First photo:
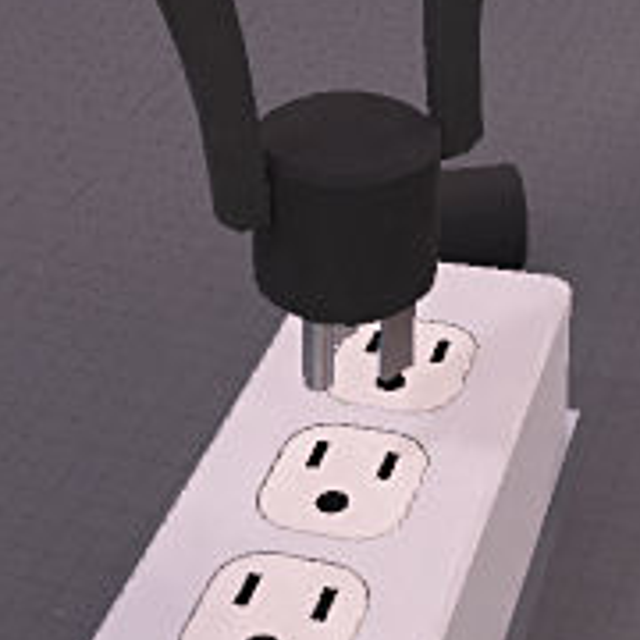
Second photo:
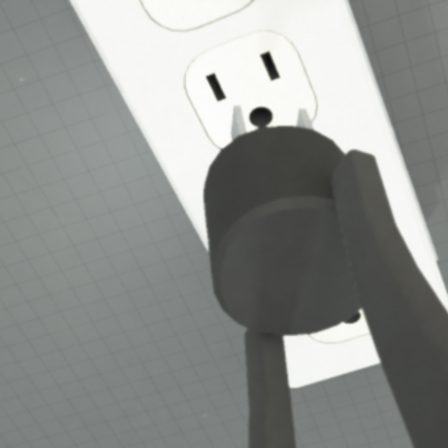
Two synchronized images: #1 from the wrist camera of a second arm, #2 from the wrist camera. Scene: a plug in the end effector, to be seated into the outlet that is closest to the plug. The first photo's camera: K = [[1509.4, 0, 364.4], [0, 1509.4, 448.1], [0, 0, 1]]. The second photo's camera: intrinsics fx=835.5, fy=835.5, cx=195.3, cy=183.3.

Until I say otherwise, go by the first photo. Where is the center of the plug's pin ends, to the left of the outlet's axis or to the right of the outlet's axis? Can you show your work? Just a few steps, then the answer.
Tip at (345, 369), outlet at (343, 479)
Gap along the axis ≈ 22.6 mm
Pushed straight in, it lands at (354, 475)
Its miss has a component of 11.2 px to the right
Scale that way ≈ 5.9 px/mm
Offset = 11.2 / 5.9 = 1.9 mm
Answer: right

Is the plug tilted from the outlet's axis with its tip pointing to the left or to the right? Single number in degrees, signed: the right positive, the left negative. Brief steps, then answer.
Tip at (345, 369)
30 mm back along its center line: (345, 205)
If it were straight, that would be at (332, 206)
The difference has a component of 13.3 px to the right
At about 6.79 px/mm, that's 13.3 / 6.79 = 2.0 mm
Its back end leans asin(2.0 / 30) = 4° that way, so its tip points to the left
Answer: -4

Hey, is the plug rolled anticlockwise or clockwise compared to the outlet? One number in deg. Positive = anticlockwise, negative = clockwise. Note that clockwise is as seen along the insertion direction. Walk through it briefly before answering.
Across its tip, its midline runs from (307, 390) to (381, 348)
Matched to the outlet, that would run from (329, 399) to (361, 341)
So it's rolled about 28° clockwise
Answer: -28
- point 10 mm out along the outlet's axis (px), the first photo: (339, 433)
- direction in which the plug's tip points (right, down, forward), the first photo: [-0.01, 0.77, 0.64]
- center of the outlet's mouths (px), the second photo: (251, 95)
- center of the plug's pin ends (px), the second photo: (264, 143)
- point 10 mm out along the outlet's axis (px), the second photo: (254, 118)
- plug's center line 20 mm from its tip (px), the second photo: (278, 197)
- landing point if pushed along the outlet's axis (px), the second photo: (255, 88)

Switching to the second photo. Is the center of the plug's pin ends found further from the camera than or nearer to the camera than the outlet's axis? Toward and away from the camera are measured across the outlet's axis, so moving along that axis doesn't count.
nearer
